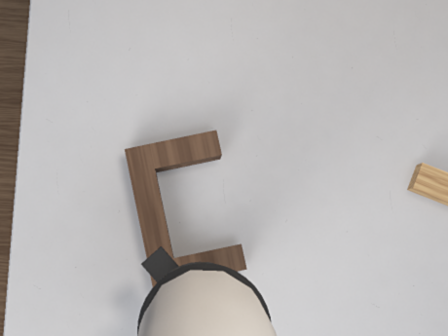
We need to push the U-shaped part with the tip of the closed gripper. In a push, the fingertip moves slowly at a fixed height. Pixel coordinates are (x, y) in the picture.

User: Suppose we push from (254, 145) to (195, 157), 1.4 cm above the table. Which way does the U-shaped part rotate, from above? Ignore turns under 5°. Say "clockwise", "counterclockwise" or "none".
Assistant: counterclockwise
